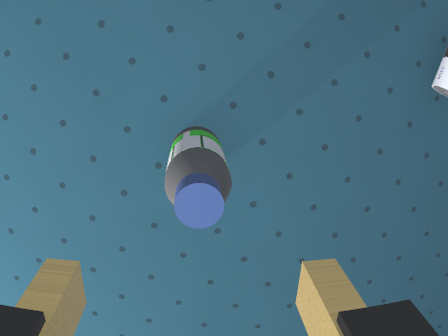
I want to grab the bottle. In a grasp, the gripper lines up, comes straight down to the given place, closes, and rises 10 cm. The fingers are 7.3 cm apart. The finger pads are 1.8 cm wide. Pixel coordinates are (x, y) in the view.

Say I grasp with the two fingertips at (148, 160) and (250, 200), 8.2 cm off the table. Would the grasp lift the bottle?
Yes
